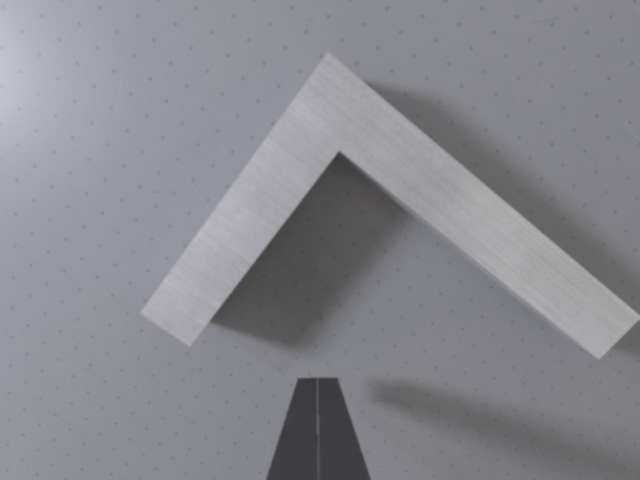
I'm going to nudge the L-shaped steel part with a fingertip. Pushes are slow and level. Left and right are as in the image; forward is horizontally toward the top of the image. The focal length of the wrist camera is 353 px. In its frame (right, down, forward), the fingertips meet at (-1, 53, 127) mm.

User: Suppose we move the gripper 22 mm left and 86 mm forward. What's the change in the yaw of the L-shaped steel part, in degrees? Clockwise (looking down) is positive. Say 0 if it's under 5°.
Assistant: 26

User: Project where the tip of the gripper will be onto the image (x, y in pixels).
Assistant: (248, 138)

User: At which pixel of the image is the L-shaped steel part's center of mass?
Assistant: (378, 221)

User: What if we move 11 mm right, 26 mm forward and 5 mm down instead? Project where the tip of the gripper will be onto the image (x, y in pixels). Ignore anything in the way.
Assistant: (348, 312)
